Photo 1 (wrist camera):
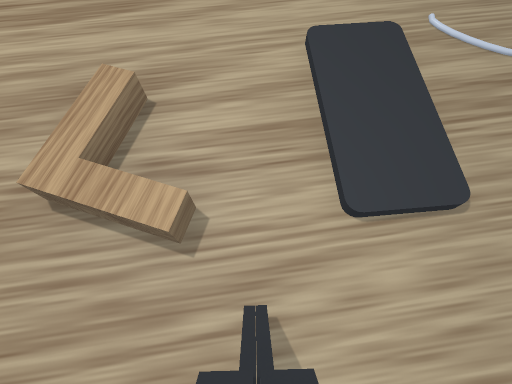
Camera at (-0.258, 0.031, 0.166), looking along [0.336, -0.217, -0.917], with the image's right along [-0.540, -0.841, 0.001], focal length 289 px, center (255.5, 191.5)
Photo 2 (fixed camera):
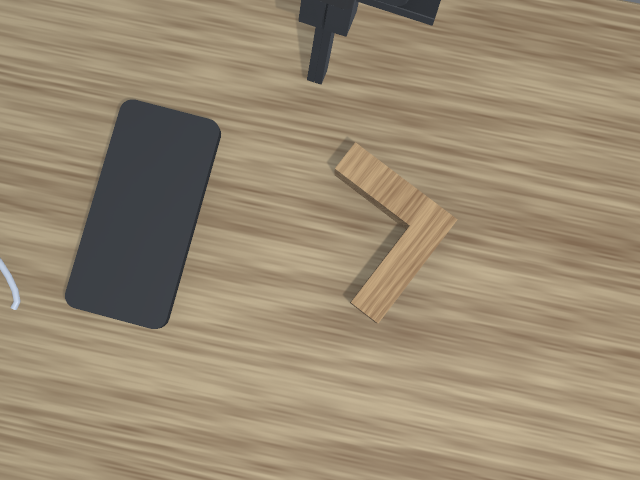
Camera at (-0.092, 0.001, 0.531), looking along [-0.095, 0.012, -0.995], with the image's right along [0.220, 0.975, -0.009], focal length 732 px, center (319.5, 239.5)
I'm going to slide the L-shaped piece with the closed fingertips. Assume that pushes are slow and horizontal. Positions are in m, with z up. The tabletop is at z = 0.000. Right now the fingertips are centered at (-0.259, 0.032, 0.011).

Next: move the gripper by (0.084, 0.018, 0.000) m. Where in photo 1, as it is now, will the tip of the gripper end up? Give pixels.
(149, 204)

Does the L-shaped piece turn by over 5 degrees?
No.
